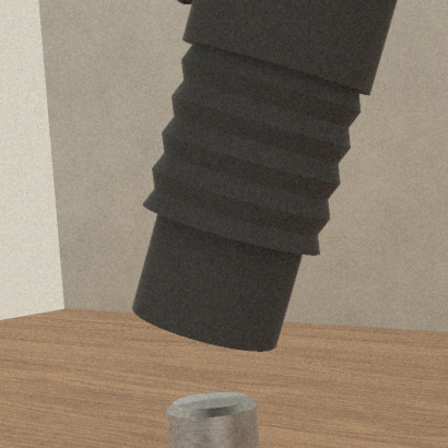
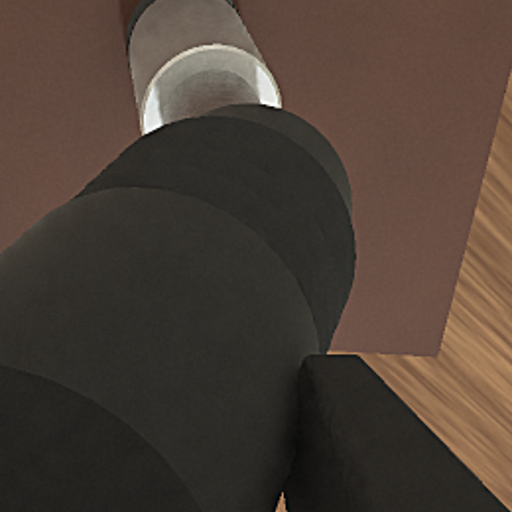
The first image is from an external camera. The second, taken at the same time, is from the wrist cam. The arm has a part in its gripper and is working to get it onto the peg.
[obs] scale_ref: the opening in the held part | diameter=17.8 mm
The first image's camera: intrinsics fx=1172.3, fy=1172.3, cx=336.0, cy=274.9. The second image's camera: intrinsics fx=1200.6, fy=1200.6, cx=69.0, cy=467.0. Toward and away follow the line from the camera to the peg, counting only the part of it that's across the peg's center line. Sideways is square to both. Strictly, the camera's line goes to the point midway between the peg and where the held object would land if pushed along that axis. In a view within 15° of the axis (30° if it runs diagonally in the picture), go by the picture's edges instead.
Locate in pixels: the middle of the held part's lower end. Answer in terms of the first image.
(204, 327)
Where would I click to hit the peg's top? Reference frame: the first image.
(210, 400)
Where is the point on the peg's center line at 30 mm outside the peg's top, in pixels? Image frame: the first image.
(199, 236)
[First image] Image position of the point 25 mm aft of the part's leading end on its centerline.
(241, 193)
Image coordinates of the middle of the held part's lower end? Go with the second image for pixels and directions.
(249, 206)
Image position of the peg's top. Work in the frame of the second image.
(235, 188)
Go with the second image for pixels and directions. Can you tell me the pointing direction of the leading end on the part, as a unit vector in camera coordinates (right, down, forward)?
[0.33, -0.49, 0.81]
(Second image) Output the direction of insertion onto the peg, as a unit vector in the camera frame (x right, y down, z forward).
[0.00, -0.53, 0.85]
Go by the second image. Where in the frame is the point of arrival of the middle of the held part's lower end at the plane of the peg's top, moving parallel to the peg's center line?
(236, 171)
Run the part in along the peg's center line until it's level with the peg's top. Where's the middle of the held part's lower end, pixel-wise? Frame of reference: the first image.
(209, 403)
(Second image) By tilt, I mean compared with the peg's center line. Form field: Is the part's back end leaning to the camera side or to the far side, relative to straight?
The back end leans 9° to the camera side.
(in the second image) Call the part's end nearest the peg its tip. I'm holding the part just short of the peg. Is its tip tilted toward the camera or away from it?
Away from the camera.
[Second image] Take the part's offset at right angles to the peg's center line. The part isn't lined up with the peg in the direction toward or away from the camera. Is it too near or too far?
Too near
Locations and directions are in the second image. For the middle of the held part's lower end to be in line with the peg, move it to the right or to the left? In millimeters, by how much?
0.9 mm left
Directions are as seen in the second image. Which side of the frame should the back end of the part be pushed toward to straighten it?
Right
